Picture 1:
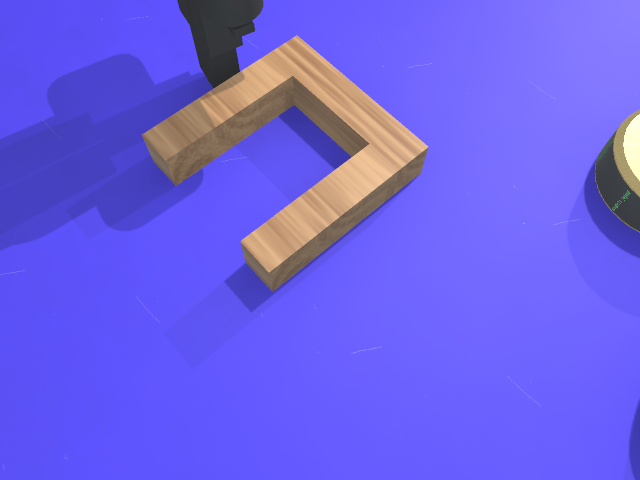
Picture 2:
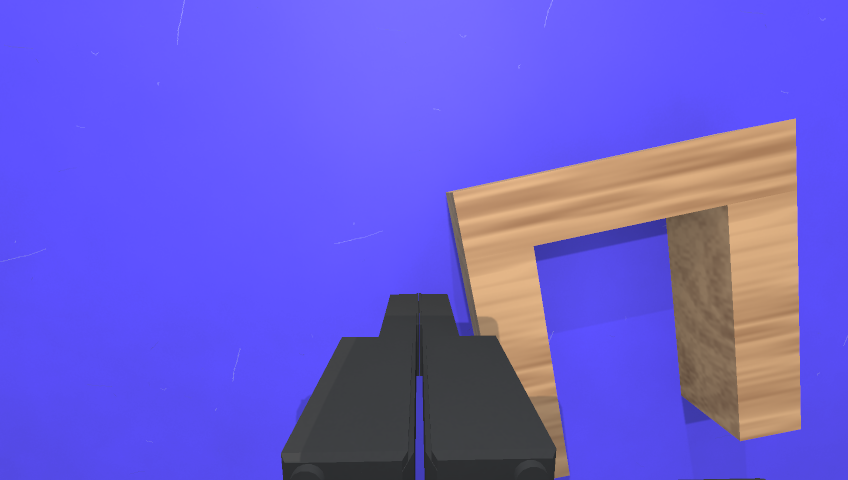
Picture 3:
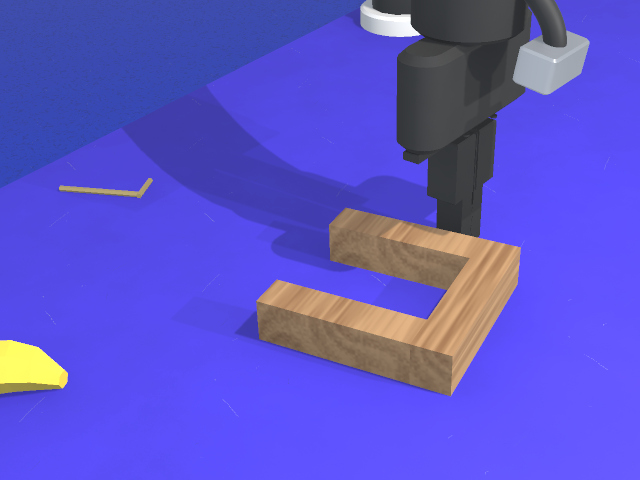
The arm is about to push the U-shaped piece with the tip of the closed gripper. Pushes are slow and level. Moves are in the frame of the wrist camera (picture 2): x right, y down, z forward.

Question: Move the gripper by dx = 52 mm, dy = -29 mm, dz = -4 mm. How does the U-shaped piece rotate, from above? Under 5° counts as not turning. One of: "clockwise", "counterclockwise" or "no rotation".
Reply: clockwise

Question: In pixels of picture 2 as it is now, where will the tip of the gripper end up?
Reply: [535, 249]

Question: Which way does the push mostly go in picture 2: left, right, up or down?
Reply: right

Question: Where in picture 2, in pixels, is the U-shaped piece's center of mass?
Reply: [613, 281]

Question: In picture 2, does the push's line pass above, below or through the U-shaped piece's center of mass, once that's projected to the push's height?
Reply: Above it
